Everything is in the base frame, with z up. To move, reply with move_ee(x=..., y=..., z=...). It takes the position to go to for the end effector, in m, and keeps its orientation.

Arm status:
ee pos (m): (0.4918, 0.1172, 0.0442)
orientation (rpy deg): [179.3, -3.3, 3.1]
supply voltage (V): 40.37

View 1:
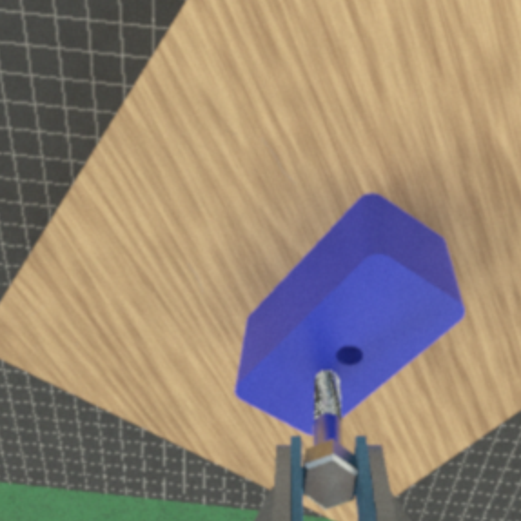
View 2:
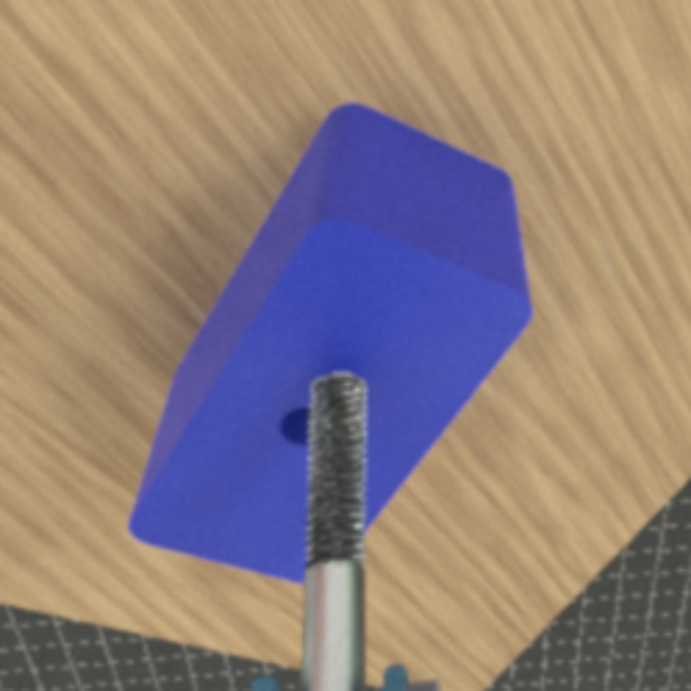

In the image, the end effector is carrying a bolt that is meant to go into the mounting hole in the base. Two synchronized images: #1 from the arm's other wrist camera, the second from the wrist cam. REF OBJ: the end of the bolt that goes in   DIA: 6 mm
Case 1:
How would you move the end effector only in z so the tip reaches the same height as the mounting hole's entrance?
move_ee(x=0.4918, y=0.1172, z=0.0431)
